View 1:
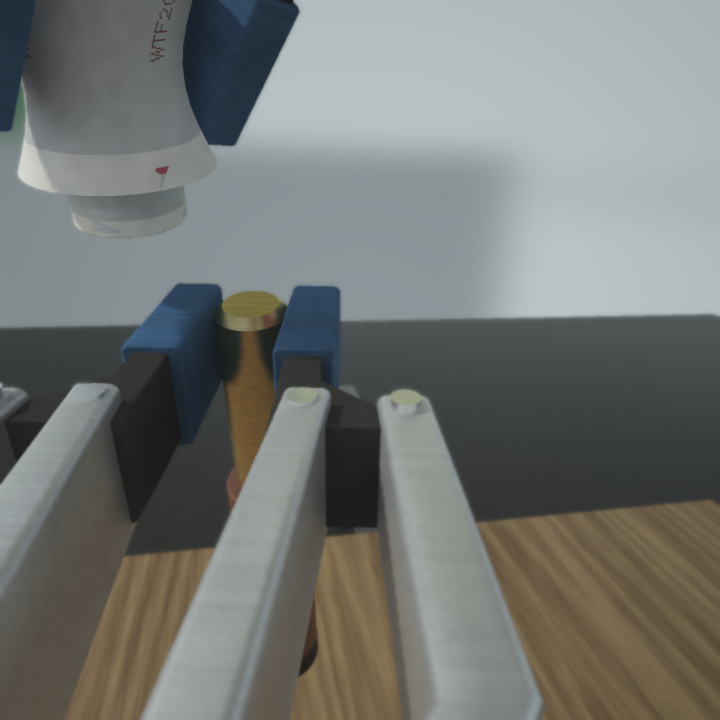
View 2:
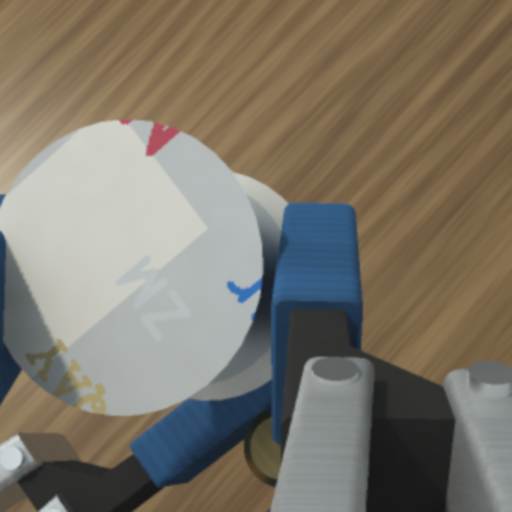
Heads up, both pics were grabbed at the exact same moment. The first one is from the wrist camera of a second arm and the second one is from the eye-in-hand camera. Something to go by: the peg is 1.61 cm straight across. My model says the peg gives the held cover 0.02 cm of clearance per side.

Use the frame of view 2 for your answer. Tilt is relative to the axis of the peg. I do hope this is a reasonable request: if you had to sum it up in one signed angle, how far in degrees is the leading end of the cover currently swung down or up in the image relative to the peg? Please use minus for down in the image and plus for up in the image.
+2°
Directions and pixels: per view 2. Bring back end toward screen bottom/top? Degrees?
Toward screen top, 2°
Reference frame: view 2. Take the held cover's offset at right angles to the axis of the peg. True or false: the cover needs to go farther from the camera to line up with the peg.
False
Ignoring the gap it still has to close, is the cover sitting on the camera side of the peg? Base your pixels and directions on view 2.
No
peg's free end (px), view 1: (250, 303)
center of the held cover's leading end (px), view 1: (132, 217)
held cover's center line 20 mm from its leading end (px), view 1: (113, 120)
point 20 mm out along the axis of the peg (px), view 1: (241, 212)
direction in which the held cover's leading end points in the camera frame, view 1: [-0.04, 0.82, 0.57]
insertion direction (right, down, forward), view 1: [-0.02, 0.83, 0.56]
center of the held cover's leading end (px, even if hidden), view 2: (228, 289)
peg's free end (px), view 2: (280, 447)
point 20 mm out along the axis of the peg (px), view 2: (250, 456)
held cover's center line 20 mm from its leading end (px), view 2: (188, 281)
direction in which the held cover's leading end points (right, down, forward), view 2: [0.20, 0.02, 0.98]
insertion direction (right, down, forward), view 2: [0.20, 0.05, 0.98]
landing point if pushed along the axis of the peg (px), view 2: (250, 296)
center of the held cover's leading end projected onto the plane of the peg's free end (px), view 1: (144, 274)
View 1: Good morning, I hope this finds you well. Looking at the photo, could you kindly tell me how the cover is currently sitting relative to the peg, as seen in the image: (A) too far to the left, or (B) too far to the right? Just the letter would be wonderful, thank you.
A
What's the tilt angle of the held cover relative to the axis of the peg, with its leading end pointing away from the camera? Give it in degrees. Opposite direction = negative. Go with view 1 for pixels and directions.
2
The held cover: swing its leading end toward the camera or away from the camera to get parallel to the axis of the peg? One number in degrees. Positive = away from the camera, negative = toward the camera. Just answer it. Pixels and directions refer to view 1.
-2
